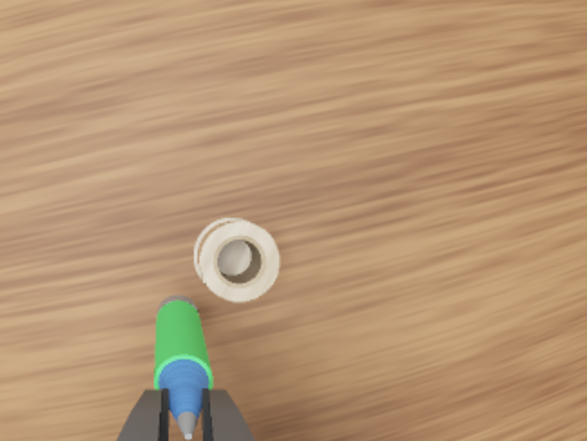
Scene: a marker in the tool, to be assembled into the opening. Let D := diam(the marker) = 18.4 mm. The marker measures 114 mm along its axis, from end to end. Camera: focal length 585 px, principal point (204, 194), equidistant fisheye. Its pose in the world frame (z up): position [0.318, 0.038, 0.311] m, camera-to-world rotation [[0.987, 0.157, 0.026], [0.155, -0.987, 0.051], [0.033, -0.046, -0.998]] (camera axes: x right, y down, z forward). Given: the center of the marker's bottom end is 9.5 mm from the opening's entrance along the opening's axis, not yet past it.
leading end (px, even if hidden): (177, 314)
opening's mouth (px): (240, 262)
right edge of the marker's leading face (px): (196, 314)
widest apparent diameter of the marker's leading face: 37 px
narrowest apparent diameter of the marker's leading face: 35 px
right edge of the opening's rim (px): (262, 261)
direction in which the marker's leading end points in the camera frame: [-0.07, -0.07, 1.00]
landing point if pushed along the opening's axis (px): (177, 311)
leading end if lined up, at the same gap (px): (242, 263)
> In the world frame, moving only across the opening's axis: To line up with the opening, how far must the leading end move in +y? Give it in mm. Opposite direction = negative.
26.4
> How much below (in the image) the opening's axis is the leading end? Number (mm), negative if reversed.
22.3
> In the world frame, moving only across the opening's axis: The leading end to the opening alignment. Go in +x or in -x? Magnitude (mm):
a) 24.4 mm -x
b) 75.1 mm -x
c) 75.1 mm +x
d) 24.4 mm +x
d
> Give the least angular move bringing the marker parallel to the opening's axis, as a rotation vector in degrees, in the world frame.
[-6, -3, 0]
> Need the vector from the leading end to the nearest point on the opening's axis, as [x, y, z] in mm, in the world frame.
[24.4, 26.4, 0.0]
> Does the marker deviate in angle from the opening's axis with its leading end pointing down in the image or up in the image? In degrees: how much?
7° up
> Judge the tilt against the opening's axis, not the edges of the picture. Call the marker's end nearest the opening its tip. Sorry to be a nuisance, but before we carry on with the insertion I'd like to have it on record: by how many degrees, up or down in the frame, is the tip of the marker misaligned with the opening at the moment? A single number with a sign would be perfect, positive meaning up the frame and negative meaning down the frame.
+7°
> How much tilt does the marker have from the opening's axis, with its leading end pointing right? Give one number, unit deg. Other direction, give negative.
-2
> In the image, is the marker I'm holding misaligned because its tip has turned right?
No
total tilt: 7°
